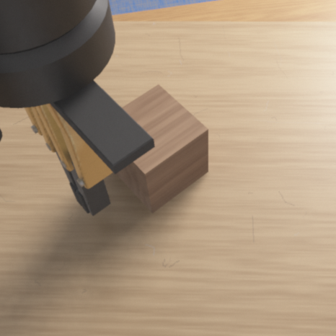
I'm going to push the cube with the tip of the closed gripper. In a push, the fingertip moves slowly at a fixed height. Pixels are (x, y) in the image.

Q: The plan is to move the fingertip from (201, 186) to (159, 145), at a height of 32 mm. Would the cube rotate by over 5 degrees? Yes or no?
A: No
